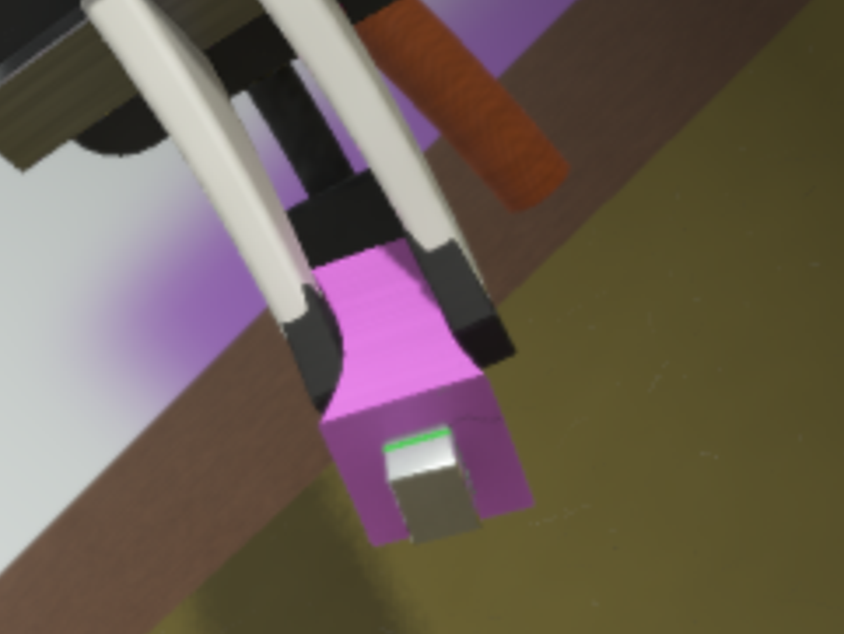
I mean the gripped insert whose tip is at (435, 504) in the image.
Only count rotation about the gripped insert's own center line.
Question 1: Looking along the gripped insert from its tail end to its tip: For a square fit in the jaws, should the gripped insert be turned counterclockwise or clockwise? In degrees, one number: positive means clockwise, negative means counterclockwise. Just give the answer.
7

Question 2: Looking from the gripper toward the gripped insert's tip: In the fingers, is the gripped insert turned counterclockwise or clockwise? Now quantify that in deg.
7 degrees counterclockwise

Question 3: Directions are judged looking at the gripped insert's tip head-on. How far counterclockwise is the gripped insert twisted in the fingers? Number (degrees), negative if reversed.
-7

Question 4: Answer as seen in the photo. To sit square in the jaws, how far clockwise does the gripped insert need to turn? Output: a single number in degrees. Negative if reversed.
-7
